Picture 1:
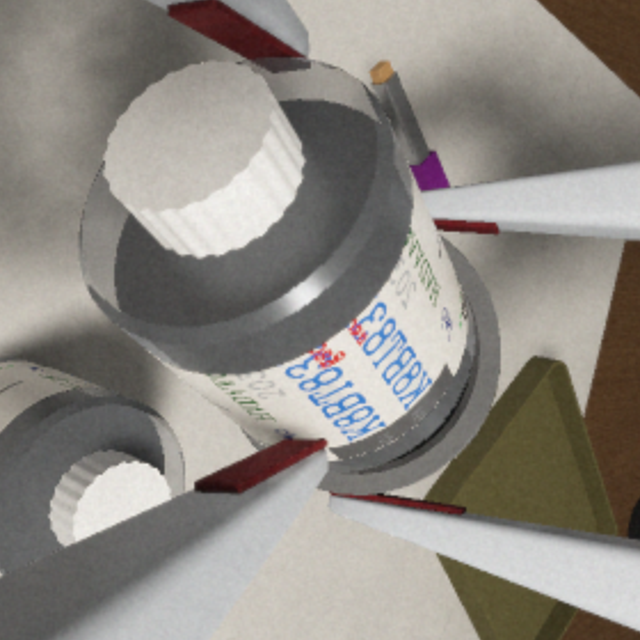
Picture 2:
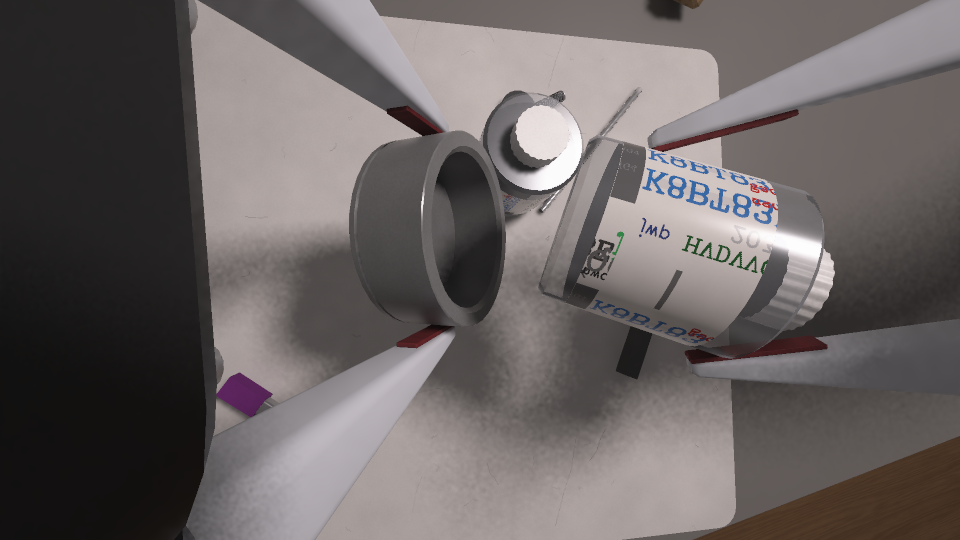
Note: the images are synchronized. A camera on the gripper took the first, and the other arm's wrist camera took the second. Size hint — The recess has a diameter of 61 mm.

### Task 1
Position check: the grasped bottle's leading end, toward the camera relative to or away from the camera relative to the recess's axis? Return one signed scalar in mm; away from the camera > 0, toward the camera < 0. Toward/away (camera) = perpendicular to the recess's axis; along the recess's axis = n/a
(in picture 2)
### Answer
-5.5
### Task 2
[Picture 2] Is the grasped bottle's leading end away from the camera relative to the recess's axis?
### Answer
No
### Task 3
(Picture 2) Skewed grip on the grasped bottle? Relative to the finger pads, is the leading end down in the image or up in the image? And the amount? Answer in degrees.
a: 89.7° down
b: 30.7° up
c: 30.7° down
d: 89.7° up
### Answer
b
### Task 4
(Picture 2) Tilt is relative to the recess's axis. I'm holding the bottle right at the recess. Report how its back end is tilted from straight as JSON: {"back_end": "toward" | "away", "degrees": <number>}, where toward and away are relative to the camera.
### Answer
{"back_end": "away", "degrees": 12.3}
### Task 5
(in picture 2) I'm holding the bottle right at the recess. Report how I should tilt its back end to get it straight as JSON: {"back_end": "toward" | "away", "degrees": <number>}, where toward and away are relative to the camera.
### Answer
{"back_end": "toward", "degrees": 12.3}
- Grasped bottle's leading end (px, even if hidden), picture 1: [353, 354]
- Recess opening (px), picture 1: [356, 350]
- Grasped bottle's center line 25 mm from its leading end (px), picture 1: [311, 300]
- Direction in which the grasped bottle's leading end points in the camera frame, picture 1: [0.31, 0.44, 0.84]
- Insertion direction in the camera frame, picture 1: [0.15, 0.09, 0.98]
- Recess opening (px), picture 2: [473, 231]
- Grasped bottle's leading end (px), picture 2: [562, 216]
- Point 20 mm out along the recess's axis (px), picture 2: [522, 228]
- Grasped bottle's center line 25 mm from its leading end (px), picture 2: [635, 238]
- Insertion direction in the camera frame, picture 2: [-0.92, 0.00, 0.40]
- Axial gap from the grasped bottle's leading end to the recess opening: 36.1 mm
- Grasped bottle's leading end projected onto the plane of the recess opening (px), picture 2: [467, 221]
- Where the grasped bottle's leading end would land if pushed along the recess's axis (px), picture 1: [376, 366]
